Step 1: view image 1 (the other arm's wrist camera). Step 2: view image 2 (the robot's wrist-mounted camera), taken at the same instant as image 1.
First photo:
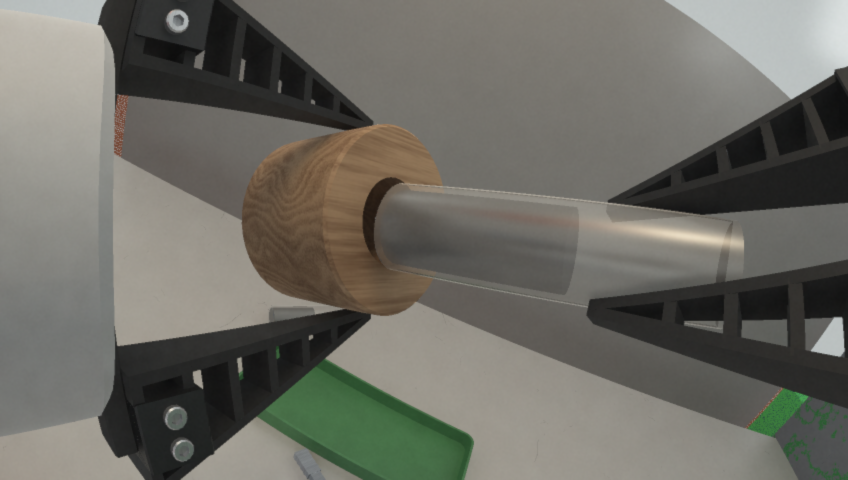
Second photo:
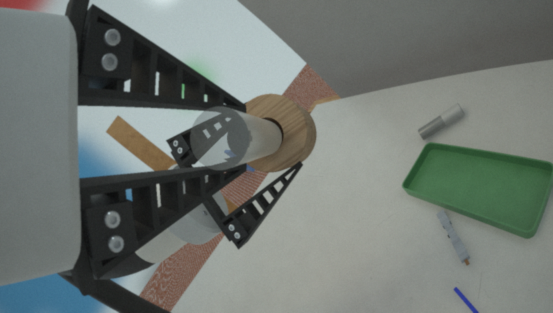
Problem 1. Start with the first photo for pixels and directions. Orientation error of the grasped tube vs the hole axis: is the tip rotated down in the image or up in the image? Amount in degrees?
Up, 6°
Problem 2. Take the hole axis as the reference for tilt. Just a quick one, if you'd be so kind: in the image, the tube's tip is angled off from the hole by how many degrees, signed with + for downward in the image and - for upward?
-6°
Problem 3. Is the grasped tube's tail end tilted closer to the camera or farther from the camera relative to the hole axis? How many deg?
Farther, 6°
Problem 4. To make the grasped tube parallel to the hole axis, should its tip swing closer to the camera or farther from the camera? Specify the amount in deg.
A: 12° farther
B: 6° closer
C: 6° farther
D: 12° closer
C
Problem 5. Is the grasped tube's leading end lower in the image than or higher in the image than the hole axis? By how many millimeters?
Lower, 1.5 mm
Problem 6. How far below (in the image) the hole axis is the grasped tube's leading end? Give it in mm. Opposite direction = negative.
1.5
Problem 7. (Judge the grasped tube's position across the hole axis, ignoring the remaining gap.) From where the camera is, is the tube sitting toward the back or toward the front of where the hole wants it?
front
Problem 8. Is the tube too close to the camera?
Yes.
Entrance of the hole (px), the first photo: x=392, y=221
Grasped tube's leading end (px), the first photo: x=397, y=226
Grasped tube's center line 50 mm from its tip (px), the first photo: x=565, y=250
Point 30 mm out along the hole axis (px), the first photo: x=481, y=222
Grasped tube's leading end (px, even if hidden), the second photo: x=264, y=137
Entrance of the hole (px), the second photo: x=266, y=135
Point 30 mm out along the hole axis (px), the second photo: x=250, y=134
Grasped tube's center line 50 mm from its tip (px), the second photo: x=246, y=138
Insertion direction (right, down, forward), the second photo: [0.30, -0.05, 0.95]
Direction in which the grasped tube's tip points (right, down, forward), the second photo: [0.16, -0.07, 0.98]
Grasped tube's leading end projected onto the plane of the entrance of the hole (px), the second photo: x=266, y=138
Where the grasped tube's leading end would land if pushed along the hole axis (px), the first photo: x=389, y=226
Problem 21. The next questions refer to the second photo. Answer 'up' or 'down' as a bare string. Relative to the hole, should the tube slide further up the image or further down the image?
up
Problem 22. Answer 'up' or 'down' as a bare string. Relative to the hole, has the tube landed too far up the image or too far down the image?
down
